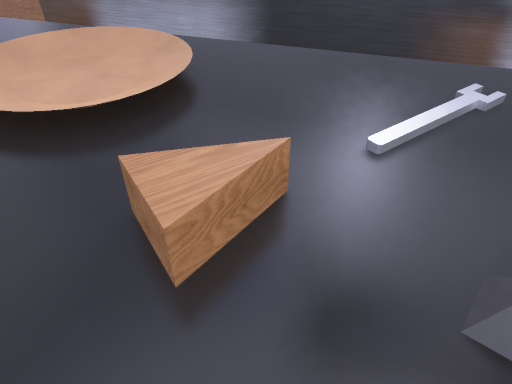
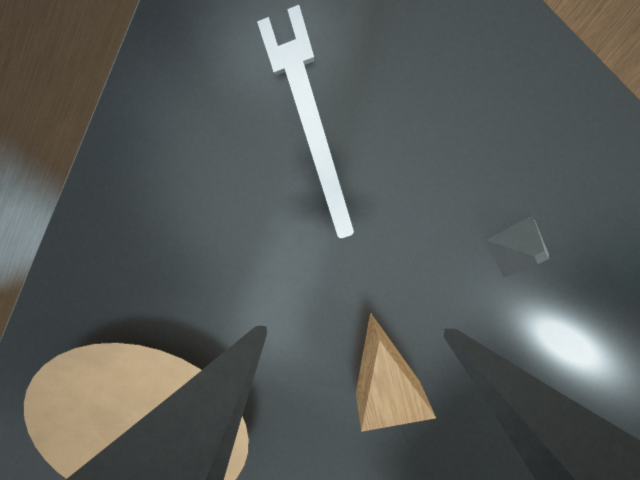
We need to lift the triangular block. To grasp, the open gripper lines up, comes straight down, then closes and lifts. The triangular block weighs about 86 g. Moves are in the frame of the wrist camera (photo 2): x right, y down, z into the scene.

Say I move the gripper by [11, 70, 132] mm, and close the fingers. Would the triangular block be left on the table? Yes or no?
Yes
